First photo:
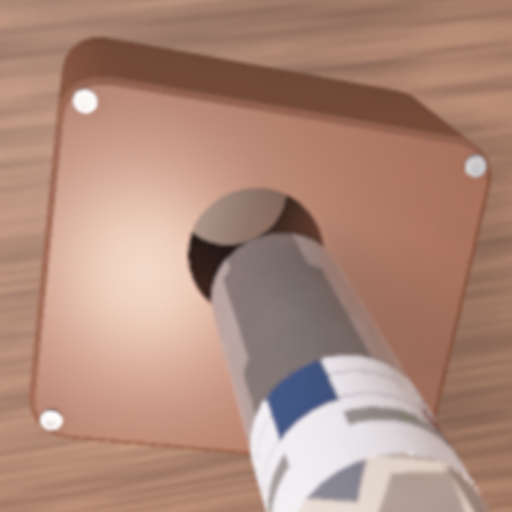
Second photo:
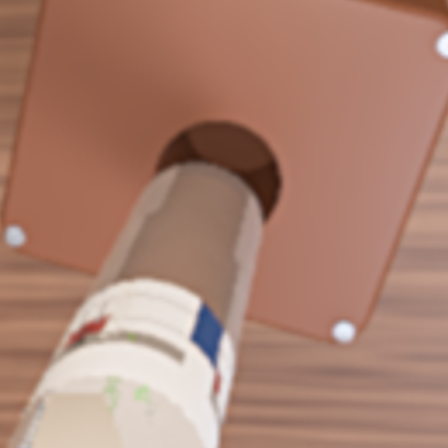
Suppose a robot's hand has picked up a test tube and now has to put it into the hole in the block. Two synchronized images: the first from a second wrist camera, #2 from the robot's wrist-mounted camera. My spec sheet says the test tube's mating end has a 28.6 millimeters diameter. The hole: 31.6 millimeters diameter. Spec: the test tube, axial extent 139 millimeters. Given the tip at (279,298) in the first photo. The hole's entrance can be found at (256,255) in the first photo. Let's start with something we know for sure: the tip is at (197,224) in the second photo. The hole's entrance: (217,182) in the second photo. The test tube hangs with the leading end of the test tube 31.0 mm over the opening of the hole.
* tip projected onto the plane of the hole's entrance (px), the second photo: (212,182)
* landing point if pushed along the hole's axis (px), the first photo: (261,255)
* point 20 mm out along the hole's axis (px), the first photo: (267,282)
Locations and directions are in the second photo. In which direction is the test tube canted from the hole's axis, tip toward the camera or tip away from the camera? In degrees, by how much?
0.0°
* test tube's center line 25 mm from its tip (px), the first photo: (298,341)
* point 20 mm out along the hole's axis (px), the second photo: (208,209)
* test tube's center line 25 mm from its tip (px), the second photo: (182,265)
